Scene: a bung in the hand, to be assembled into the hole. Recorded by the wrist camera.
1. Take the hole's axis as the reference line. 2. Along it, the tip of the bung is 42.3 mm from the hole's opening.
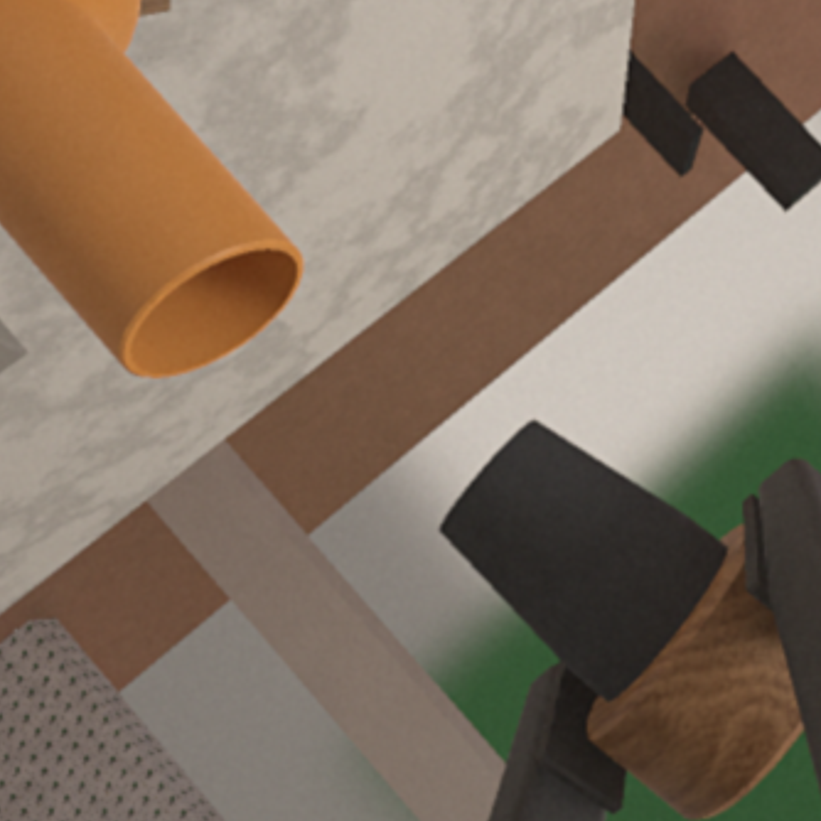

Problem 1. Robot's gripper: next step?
Swing the bung's back end 9° left, pivoting on its tip. Shift the bung 11.9 mm left and 10.8 mm farther from the camera. Then push it straight in.
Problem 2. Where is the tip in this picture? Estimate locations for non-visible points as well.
(488, 475)
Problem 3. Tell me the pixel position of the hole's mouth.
(219, 312)
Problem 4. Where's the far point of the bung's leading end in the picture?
(491, 483)
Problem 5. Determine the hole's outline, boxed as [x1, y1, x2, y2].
[131, 249, 297, 373]
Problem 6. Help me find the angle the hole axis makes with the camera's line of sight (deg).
65
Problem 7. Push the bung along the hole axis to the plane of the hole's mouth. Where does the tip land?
(269, 228)
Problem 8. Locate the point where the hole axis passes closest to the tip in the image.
(423, 545)
